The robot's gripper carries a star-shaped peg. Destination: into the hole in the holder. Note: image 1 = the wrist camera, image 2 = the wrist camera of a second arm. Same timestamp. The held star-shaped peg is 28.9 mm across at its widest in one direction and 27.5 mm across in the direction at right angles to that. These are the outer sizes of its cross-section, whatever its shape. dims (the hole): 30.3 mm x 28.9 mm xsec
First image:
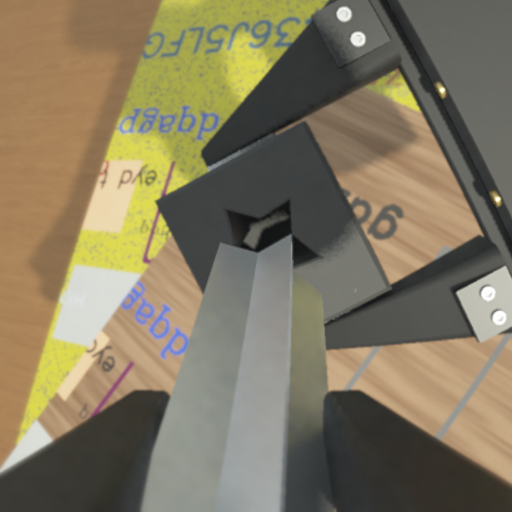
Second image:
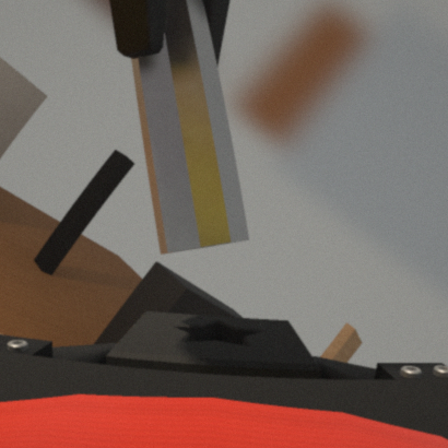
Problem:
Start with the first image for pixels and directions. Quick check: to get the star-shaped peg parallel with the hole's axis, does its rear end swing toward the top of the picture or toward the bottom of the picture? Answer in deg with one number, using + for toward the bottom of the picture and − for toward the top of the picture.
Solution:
-13

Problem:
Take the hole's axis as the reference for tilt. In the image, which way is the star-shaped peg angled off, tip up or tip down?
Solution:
Tip up

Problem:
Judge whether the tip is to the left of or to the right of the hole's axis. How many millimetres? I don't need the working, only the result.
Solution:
2.0 mm right

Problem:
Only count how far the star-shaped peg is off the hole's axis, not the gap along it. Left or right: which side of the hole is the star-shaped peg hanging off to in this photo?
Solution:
right

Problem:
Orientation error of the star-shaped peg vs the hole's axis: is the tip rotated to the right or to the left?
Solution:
Left

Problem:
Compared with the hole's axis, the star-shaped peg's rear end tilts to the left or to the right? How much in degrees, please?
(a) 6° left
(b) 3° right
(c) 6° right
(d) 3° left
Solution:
b

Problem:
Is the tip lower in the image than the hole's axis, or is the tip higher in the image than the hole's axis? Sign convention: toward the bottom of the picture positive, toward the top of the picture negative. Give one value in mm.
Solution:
5.4

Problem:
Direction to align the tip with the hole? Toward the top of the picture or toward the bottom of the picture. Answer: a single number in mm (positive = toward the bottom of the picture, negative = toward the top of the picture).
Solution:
-5.4

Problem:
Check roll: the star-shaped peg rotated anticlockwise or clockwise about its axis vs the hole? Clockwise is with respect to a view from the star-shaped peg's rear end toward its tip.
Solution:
Clockwise

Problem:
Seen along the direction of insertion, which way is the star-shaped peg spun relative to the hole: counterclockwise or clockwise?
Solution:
It's spun clockwise.
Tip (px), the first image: [262, 283]
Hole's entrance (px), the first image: [265, 248]
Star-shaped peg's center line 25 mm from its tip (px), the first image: [257, 328]
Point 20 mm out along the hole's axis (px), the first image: [257, 258]
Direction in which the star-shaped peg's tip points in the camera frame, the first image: [0.09, -0.25, 0.97]
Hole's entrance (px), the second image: [216, 331]
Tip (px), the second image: [203, 247]
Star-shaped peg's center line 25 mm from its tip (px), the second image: [190, 168]
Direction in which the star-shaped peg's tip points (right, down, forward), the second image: [0.16, 0.99, 0.05]
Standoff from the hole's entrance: 26.2 mm
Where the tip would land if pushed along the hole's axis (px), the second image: [198, 330]
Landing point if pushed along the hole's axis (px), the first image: [271, 267]

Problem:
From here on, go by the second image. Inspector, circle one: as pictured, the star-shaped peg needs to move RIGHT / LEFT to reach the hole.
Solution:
Right

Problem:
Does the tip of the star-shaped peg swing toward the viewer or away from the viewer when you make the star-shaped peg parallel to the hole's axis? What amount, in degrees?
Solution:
4° away
